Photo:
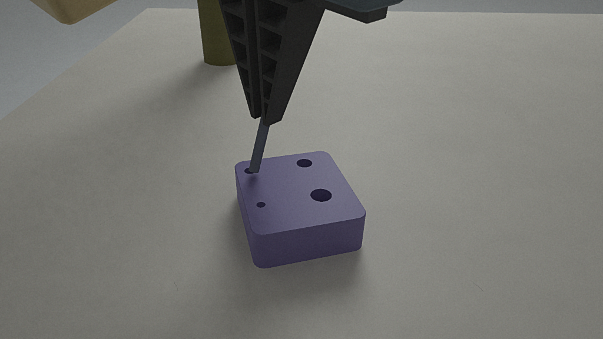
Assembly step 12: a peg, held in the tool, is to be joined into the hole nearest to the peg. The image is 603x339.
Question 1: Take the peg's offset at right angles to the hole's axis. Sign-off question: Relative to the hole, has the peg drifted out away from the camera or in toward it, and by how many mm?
In toward the camera, 5.1 mm
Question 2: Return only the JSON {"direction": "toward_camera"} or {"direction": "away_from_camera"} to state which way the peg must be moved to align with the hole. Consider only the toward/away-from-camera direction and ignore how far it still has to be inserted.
{"direction": "away_from_camera"}
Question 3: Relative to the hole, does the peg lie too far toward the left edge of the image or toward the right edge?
It lies too far toward the right edge.
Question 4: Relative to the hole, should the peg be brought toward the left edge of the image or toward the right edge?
It should be brought toward the left edge.
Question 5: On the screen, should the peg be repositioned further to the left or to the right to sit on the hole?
It should be repositioned further to the left.
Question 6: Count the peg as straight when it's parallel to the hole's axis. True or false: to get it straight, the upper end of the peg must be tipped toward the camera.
True
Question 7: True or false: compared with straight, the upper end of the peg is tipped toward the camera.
False
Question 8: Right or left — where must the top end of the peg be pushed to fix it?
It must be pushed to the left.
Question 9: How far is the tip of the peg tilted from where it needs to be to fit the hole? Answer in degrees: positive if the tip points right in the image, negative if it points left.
-16°
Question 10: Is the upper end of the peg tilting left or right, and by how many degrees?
Right, 16 degrees
